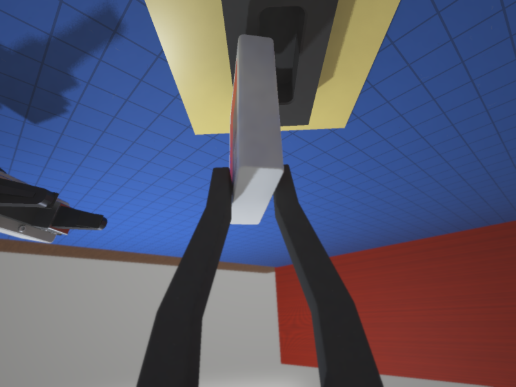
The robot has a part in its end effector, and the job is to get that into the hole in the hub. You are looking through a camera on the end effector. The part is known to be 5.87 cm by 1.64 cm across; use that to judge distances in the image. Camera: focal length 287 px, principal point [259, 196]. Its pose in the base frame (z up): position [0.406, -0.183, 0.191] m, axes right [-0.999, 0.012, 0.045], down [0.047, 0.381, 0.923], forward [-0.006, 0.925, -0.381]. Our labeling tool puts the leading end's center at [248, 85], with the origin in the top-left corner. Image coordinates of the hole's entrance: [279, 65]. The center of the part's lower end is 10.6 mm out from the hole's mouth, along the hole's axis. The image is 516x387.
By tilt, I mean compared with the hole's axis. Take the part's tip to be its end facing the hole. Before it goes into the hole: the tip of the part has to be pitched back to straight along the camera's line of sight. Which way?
Toward the lens
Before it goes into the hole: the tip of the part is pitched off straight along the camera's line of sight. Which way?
Away from the lens
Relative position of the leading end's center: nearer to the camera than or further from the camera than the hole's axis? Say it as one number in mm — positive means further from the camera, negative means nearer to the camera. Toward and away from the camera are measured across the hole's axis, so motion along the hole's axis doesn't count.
1.9
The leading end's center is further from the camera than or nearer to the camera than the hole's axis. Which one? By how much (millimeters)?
further, 1.9 mm
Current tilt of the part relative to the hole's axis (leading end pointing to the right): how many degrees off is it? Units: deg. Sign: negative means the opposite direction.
0.5
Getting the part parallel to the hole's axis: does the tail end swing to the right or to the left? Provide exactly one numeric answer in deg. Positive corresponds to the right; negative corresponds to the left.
0.5
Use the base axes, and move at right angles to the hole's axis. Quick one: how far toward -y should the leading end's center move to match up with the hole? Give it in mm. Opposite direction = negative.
2.9
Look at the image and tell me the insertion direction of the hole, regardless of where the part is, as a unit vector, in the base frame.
[0.00, 0.00, -1.00]
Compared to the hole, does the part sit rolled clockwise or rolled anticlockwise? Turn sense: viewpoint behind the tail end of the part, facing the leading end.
clockwise
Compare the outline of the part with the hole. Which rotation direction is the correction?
Counterclockwise
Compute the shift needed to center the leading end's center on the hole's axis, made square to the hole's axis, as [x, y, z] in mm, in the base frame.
[-17.4, -2.9, 0.0]
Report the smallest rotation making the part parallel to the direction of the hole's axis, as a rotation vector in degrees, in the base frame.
[-3, -1, 0]
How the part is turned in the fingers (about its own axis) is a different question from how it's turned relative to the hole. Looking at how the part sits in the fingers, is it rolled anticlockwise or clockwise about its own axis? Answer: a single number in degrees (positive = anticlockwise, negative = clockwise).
-10.1
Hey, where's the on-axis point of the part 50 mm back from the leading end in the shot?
[250, 163]
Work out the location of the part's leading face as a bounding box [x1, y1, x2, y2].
[229, 33, 274, 121]
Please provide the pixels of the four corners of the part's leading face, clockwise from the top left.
[238, 33], [274, 37], [255, 121], [229, 119]
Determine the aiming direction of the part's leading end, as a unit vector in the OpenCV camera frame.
[-0.03, -0.90, 0.43]
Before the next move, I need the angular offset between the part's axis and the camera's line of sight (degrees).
43.5°
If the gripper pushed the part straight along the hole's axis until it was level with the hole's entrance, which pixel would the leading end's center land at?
[247, 70]
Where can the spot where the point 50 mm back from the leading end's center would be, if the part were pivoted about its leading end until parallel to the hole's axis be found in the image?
[251, 166]
